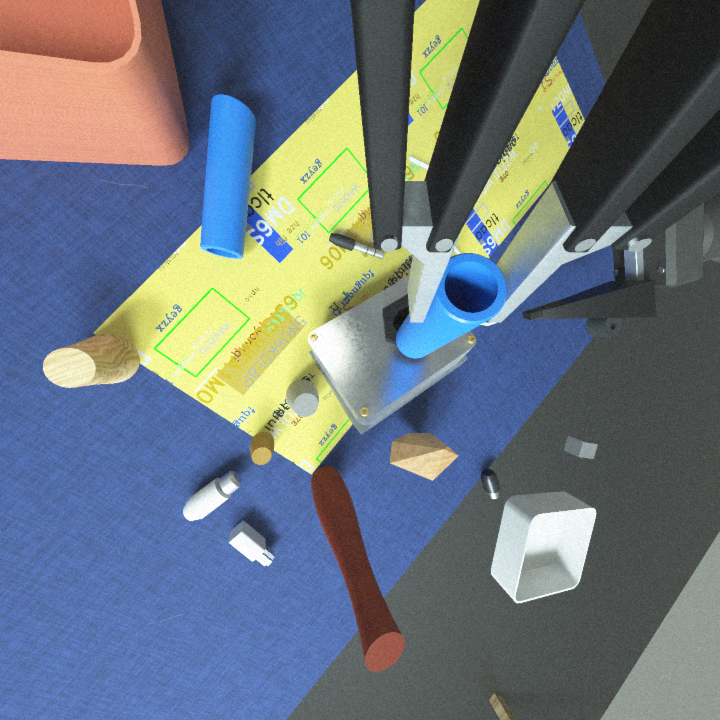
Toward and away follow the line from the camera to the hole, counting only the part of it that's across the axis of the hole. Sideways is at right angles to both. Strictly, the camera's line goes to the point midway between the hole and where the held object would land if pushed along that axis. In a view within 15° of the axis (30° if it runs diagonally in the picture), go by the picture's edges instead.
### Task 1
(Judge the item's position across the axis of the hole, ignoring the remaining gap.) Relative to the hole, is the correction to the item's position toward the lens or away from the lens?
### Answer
Away from the lens
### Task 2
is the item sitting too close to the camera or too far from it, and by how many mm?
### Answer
too close to the camera, 17.5 mm
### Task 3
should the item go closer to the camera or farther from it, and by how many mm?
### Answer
farther from the camera, 17.5 mm
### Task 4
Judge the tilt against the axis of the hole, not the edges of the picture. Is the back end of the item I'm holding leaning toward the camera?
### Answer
Yes.
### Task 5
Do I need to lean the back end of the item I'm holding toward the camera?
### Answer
No.
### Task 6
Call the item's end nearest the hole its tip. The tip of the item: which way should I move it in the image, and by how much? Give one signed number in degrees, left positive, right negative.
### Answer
-6°
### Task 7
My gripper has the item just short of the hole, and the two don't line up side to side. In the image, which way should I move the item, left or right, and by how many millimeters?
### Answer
Left, 6.5 mm
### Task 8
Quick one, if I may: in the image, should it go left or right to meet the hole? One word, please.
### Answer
left
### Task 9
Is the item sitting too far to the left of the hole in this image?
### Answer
No
